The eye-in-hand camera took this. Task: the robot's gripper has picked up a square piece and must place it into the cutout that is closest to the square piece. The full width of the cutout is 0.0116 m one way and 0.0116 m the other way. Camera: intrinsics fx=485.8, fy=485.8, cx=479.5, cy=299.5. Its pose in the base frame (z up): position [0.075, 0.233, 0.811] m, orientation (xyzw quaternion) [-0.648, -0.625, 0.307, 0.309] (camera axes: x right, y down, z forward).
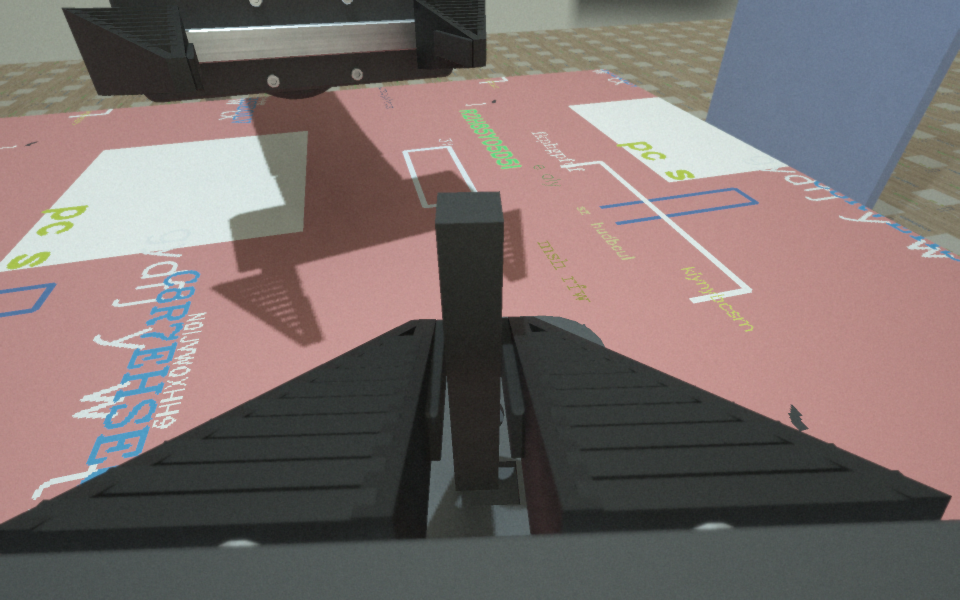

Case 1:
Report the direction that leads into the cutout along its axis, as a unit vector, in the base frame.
[0.00, 0.00, -1.00]

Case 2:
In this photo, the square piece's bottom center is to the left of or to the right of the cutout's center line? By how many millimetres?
4.4 mm left

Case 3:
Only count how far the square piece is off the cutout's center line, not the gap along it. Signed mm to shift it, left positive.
-4.4 mm

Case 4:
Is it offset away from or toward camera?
Away

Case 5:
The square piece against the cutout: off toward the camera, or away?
away

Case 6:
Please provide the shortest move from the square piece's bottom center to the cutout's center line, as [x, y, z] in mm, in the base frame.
[2.6, 4.3, 0.0]

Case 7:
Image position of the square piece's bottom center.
[476, 471]

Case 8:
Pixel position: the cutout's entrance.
[494, 482]

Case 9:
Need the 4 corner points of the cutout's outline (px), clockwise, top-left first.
[470, 462], [515, 460], [520, 504], [471, 506]

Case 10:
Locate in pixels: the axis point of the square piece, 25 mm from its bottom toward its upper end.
[474, 405]

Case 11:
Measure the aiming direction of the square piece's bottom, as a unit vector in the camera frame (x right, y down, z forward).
[0.01, 0.78, 0.62]

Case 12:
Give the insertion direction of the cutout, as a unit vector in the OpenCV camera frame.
[0.01, 0.78, 0.62]

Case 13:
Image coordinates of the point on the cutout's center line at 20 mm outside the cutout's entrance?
[494, 432]

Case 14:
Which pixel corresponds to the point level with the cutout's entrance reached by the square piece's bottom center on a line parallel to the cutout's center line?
[476, 473]

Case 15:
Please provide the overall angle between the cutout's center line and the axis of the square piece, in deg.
0

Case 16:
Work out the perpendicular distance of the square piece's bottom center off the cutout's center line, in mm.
5.1
